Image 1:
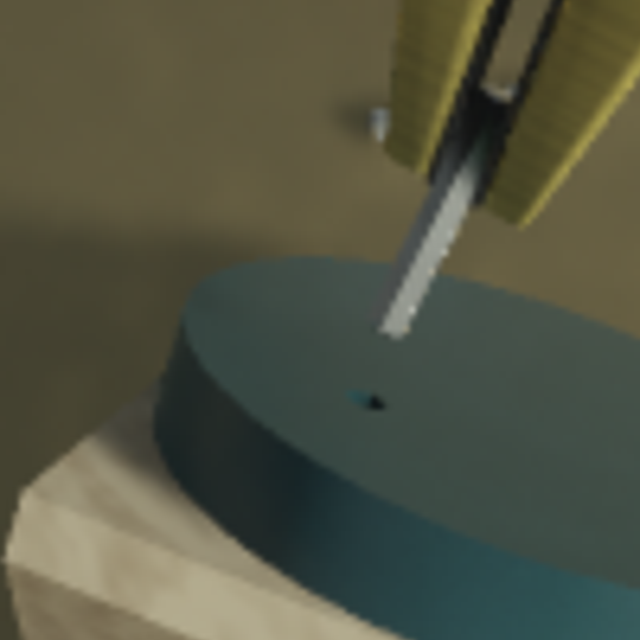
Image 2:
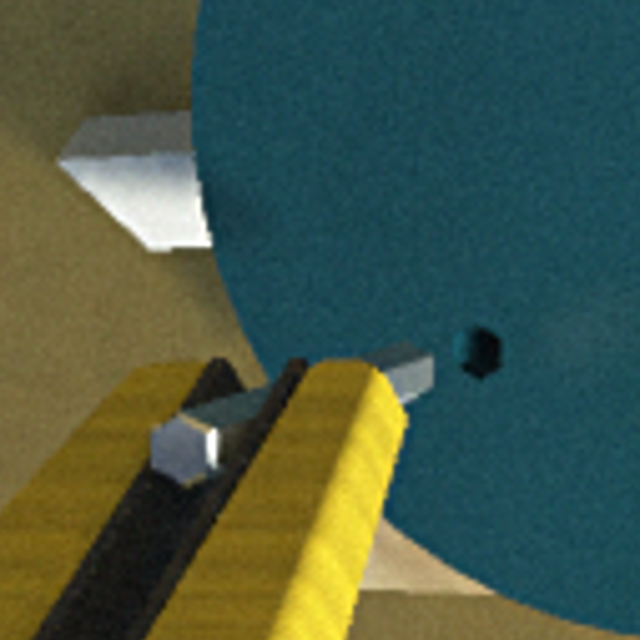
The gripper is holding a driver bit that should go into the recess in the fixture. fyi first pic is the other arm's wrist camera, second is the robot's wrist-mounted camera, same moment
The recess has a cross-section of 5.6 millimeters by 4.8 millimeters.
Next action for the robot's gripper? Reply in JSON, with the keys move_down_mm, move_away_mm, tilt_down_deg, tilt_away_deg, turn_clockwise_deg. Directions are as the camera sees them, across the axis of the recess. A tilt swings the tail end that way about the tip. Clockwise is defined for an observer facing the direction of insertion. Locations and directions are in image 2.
{"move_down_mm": 0.2, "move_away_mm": -0.7, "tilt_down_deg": -2, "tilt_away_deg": 8, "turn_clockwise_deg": 0}
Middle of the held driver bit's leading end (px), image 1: (384, 327)
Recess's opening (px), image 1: (366, 400)
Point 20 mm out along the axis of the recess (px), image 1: (418, 245)
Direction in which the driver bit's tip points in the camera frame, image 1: [-0.41, 0.80, 0.43]
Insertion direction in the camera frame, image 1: [-0.29, 0.86, 0.43]
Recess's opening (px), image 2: (477, 351)
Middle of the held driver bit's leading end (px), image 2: (409, 369)
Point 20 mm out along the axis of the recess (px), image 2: (334, 394)
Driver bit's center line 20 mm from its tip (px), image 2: (277, 416)
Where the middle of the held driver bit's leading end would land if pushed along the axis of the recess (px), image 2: (470, 351)
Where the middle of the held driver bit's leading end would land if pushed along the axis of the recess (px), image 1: (360, 398)

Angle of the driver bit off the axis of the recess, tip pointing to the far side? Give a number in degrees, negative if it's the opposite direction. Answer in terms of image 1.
1
